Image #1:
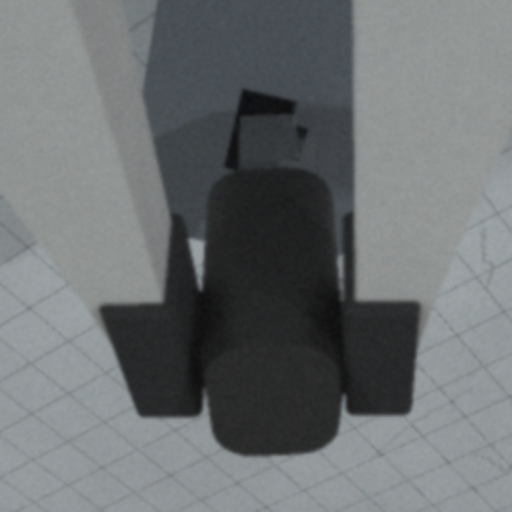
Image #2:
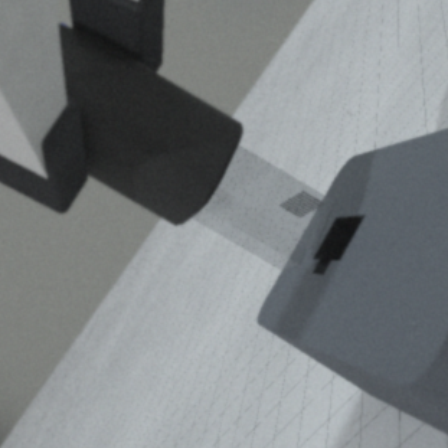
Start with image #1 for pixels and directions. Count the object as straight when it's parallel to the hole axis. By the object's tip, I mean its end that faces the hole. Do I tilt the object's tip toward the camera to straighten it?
Yes.
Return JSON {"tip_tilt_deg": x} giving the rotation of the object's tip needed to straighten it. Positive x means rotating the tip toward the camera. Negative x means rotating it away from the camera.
{"tip_tilt_deg": 3}
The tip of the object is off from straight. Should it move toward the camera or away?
toward
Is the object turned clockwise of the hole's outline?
No.
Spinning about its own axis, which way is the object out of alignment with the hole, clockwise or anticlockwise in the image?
It's out anticlockwise.
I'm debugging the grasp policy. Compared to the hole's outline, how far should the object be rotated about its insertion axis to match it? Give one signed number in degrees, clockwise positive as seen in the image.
16°
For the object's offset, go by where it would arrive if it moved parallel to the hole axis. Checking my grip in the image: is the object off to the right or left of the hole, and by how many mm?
Right, 1.7 mm
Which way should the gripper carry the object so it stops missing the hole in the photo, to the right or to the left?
It should carry it to the left.
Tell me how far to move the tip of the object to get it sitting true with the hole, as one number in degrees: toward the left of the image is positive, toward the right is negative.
-3°
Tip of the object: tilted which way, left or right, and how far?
3° to the left
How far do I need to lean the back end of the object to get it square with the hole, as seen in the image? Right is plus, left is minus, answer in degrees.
-3°
